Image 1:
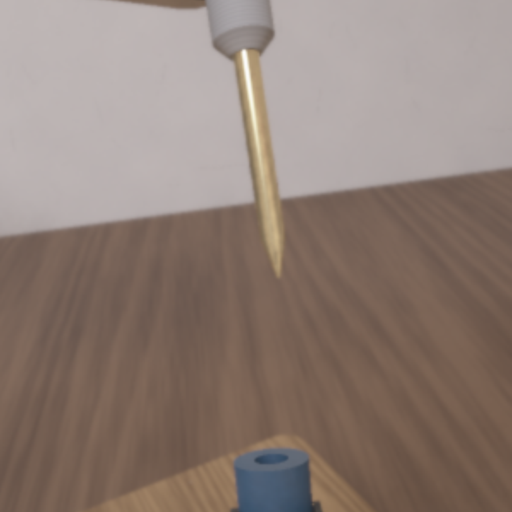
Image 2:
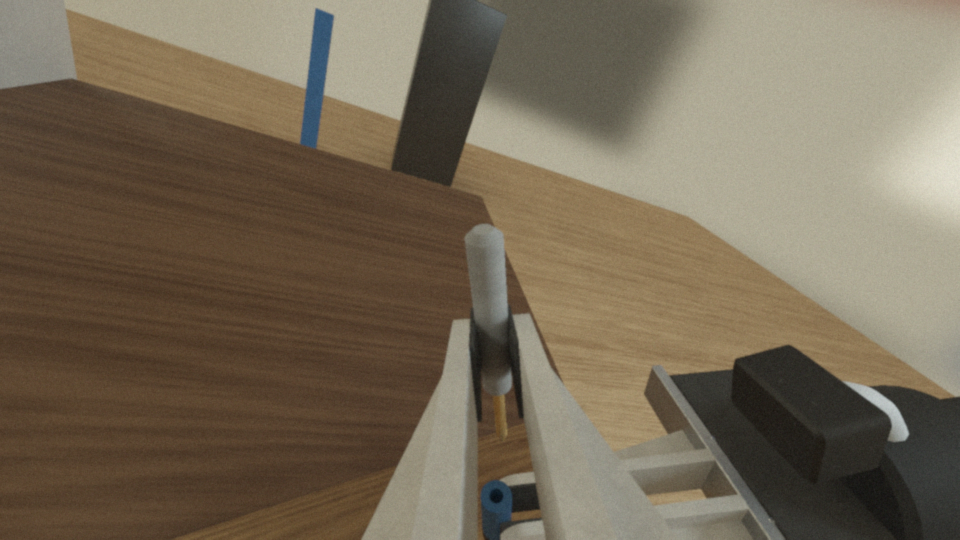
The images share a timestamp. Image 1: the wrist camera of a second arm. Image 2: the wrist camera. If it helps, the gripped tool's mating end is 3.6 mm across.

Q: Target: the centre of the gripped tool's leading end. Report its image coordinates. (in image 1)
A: [278, 277]
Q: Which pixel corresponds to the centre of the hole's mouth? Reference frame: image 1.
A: [271, 458]
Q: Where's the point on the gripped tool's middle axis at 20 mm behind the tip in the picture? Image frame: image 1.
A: [257, 133]
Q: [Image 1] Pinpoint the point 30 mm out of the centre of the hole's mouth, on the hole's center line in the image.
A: [254, 266]
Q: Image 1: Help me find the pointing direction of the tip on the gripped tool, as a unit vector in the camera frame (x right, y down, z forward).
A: [0.16, 0.98, 0.16]
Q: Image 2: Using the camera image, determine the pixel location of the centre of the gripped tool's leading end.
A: [502, 441]
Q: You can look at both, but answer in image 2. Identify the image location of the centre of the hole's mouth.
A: [496, 495]
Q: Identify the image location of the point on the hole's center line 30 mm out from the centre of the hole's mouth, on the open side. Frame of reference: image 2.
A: [495, 448]
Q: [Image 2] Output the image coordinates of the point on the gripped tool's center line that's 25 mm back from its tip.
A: [498, 398]
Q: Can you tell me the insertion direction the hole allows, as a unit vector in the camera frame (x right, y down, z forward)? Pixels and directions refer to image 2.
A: [0.03, 0.86, 0.52]
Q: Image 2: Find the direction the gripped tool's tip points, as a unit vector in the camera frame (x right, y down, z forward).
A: [0.08, 0.81, 0.57]
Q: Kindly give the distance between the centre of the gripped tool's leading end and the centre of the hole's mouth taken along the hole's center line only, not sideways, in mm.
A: 28.1 mm
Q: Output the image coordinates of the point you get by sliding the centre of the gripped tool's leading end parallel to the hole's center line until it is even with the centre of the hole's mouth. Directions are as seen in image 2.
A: [502, 485]
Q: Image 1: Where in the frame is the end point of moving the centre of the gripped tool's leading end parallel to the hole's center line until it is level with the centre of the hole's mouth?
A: [293, 462]
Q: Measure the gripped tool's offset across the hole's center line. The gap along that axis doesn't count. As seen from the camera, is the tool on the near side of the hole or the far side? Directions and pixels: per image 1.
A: near
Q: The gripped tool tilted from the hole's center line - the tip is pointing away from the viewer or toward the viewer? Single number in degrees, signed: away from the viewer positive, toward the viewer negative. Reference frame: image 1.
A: -4
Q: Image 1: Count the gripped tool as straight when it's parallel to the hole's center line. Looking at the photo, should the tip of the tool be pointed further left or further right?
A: It should be pointed further left.
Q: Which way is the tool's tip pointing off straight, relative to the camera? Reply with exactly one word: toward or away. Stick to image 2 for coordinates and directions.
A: away
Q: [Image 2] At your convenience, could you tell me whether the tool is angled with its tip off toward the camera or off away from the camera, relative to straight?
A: Away
